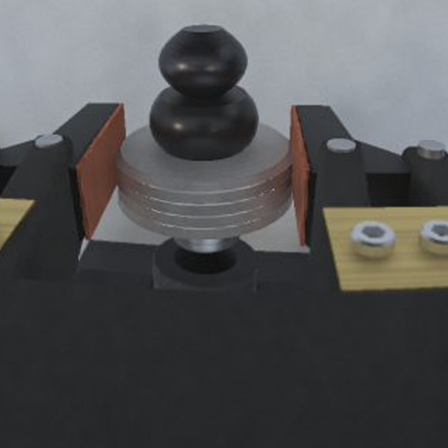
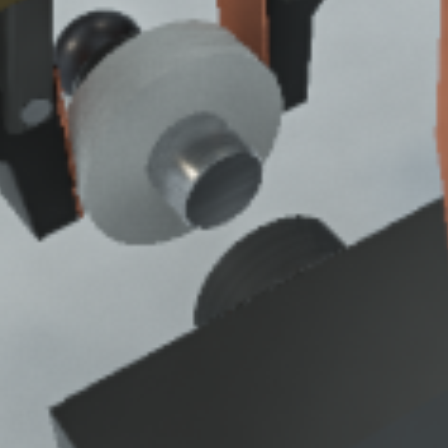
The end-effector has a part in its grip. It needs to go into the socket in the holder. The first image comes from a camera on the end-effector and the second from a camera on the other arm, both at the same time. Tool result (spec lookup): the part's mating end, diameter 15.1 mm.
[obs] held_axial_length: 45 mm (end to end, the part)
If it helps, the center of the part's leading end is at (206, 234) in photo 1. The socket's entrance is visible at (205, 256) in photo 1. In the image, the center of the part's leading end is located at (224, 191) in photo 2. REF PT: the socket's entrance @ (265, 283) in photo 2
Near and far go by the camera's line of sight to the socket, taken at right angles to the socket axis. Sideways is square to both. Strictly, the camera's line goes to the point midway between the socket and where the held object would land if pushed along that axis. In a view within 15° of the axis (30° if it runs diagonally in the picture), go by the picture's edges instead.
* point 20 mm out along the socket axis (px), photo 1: (207, 182)
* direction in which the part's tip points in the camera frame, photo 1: [-0.01, 0.93, 0.37]
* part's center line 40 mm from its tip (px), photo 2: (94, 52)
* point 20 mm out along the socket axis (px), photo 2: (199, 206)
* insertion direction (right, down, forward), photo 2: [0.56, 0.52, -0.65]
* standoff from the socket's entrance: 1.20 cm
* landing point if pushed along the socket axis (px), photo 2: (266, 238)
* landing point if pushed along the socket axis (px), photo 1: (205, 278)
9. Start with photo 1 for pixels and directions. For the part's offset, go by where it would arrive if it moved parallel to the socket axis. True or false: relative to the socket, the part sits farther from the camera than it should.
False
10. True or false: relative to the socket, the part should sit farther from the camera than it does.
True
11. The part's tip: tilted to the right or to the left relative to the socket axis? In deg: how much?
right, 2°
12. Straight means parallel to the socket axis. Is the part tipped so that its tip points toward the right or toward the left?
Its tip points toward the right.
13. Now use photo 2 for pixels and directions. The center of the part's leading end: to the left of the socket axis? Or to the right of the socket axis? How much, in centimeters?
right, 0.45 cm
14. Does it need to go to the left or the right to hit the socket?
left
